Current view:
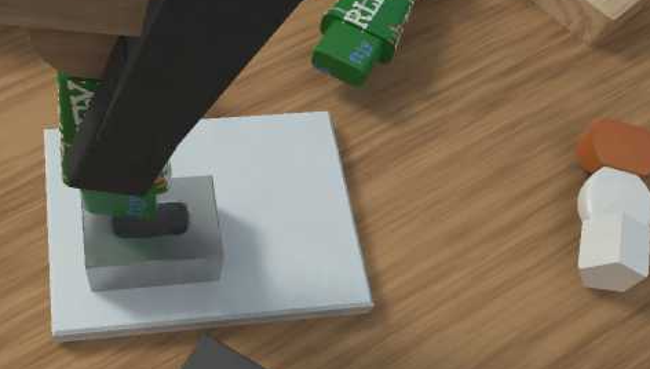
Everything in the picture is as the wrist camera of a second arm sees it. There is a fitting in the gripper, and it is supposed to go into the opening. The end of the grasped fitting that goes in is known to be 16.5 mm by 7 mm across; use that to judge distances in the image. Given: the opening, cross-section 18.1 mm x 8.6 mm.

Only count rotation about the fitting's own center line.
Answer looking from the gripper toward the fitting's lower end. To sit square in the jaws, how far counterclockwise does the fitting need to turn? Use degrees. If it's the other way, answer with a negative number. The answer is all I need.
11
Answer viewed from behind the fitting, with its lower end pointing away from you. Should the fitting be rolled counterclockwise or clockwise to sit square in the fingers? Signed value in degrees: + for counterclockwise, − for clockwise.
11
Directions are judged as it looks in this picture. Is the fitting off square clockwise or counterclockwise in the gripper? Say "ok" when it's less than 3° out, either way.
clockwise
